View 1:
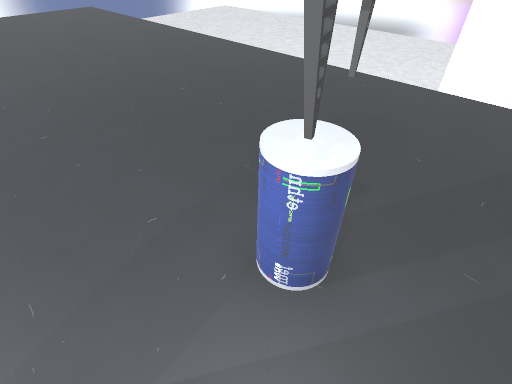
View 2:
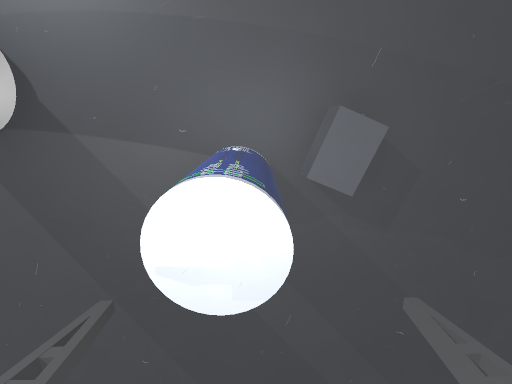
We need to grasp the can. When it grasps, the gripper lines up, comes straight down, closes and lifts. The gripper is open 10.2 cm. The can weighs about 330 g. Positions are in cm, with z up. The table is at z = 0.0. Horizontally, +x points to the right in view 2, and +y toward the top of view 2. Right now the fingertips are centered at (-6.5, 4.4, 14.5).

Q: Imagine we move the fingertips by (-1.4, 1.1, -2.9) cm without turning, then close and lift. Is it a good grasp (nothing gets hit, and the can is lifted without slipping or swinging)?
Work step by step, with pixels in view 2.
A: Open fingertips: (112, 239) and (339, 237)
Their height above the table: 11.6 cm
Way in: clear.
The fingers overlap it by 0.6 cm from their tips.
Width at the pads: 6.5 cm
Once gripped, the pads press on it about 5° from head-on.
Weight: about 330 g
Center of mass: (230, 205), 0.3 cm horizontally from the middle of where it's gripped
The pads can hold that.
Answer: Yes.

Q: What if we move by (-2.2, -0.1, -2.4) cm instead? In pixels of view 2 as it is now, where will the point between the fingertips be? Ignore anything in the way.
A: (208, 269)

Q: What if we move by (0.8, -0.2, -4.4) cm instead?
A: (272, 248)

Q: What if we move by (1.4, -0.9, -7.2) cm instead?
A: (280, 237)

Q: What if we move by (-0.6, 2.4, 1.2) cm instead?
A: (237, 262)
